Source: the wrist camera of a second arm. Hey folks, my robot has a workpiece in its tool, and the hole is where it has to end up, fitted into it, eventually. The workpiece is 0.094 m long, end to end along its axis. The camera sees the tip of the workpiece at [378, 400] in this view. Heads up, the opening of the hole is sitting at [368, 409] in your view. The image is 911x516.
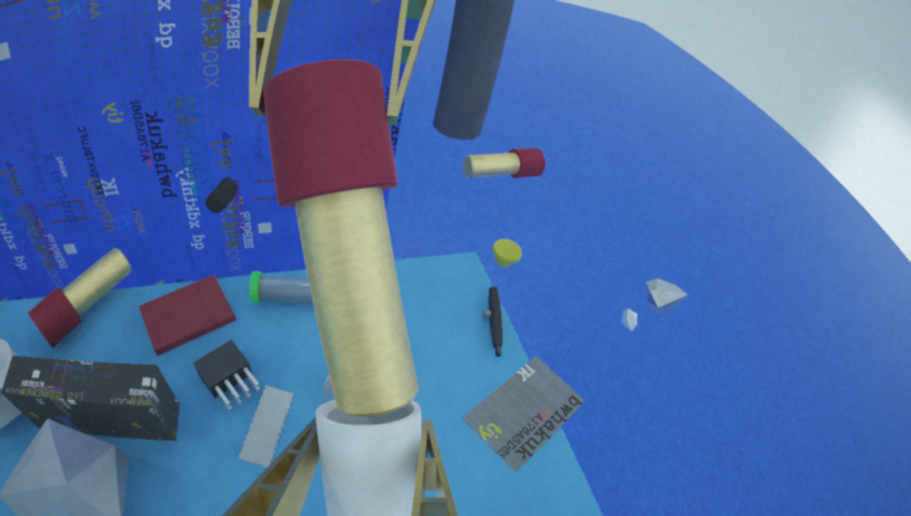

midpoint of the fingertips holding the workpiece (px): [323, 115]
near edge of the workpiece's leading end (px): [380, 414]
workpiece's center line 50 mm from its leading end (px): [344, 232]
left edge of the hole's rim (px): [326, 410]
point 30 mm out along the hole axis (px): [363, 311]
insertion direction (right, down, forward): [0.02, 1.00, 0.00]
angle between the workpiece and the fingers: 16°
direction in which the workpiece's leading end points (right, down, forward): [0.16, 0.98, 0.10]
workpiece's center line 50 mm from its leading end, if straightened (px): [372, 230]
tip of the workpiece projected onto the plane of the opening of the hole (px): [379, 411]

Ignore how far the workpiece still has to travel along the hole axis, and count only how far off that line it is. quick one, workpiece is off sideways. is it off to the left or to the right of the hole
to the right

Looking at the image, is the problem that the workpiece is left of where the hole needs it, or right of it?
It's right of it.

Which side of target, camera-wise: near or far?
Near.

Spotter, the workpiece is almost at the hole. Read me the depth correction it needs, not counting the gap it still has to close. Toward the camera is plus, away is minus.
-2.2 mm

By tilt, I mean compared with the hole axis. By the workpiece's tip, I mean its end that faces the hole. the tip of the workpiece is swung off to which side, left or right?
right

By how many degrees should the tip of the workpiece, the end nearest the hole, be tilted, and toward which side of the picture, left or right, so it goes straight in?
9° to the left

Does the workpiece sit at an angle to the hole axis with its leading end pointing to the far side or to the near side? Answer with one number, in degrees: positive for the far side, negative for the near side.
4

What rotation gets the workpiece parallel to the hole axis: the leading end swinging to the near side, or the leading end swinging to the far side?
near side
